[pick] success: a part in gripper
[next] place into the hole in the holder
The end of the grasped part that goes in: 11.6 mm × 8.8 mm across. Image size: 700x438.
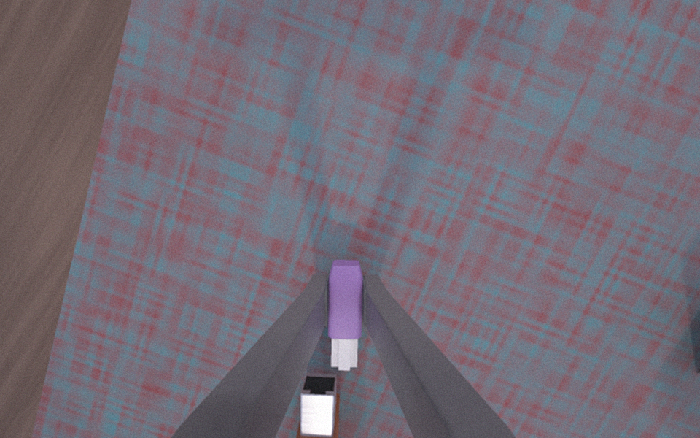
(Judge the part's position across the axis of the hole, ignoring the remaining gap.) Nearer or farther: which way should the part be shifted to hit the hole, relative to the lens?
Nearer

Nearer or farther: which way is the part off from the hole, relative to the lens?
Farther

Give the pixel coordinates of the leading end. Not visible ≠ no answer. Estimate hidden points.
[344, 362]

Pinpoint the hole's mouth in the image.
[319, 383]

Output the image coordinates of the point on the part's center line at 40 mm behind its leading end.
[345, 279]

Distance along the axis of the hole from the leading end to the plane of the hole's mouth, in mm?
7 mm

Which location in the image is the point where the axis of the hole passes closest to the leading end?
[319, 368]

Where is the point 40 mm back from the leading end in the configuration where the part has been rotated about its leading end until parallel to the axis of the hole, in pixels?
[347, 280]

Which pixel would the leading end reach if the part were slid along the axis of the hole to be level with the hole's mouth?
[343, 377]
